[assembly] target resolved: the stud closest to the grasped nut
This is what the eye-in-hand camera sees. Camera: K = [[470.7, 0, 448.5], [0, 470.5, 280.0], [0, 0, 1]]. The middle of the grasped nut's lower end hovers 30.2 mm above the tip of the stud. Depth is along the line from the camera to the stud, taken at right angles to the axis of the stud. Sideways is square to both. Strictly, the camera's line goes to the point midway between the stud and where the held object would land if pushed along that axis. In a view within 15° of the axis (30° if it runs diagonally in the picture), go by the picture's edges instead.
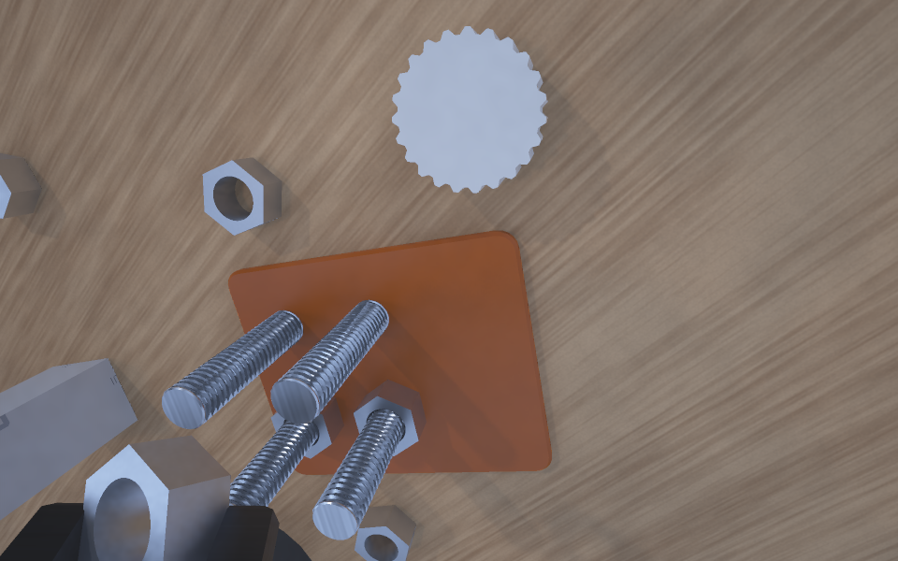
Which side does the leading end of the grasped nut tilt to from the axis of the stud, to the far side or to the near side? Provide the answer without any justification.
Far side
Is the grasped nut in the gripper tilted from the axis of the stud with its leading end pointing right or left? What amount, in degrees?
Right, 29°
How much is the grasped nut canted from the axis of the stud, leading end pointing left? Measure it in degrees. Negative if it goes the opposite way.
-29
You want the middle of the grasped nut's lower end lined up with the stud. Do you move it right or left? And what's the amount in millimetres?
Right, 1 mm
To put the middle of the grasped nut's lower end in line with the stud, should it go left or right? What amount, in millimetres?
Right, 1 mm
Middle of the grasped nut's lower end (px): (187, 507)
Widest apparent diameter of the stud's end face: 53 px
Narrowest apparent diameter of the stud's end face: 40 px
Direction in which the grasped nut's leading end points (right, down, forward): [0.43, 0.16, 0.89]
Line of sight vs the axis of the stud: 45°
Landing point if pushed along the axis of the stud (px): (286, 401)
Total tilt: 31°
